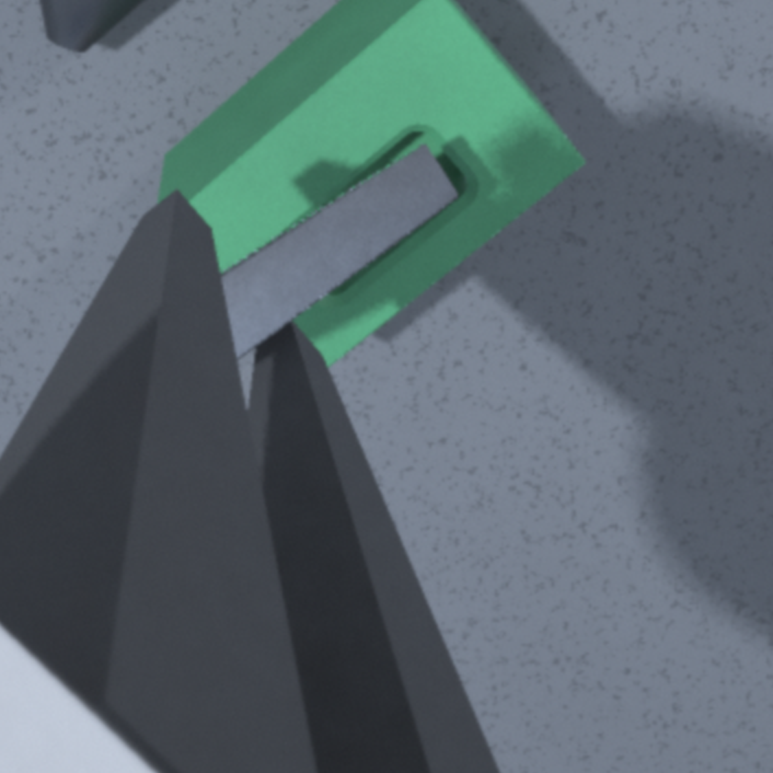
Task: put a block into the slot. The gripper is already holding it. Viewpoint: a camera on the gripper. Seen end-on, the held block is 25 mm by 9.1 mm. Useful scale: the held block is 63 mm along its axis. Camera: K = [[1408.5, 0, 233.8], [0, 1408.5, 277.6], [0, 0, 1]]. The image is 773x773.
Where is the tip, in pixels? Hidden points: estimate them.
[382, 205]

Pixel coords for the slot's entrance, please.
[375, 218]

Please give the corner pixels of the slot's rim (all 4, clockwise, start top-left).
[276, 247], [420, 126], [475, 189], [332, 305]

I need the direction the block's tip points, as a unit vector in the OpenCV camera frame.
[0.57, -0.38, 0.73]

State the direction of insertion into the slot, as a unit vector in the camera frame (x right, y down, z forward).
[0.00, -0.38, 0.93]

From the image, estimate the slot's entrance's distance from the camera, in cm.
22.1 cm

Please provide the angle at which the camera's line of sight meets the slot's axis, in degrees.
21°

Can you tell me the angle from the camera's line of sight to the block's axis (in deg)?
36°

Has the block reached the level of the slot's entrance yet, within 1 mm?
no

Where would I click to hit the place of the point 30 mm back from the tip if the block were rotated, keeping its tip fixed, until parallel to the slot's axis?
[405, 283]

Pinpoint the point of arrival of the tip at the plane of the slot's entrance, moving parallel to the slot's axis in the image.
[375, 180]

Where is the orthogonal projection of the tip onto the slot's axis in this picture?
[382, 245]

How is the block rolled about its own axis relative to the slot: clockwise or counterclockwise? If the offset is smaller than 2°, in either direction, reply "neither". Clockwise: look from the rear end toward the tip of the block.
clockwise

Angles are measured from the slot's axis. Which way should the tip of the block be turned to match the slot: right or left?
Left

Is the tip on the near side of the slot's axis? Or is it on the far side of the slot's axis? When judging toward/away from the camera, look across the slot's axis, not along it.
near side

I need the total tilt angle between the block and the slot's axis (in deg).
35°
